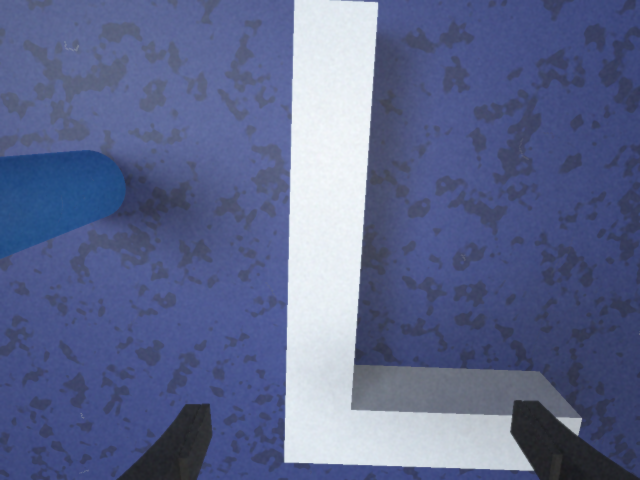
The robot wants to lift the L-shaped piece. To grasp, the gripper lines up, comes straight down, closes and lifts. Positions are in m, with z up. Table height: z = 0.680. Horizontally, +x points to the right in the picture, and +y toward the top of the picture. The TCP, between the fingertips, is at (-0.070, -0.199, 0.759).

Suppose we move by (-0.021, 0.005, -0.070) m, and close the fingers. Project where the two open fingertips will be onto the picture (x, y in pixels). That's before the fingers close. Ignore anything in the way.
(203, 299) and (390, 297)

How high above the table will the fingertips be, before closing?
0.009 m

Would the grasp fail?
No.

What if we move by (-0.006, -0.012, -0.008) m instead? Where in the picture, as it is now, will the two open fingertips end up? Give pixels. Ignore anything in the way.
(201, 436) and (474, 434)

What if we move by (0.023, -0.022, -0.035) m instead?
(304, 405) and (525, 403)
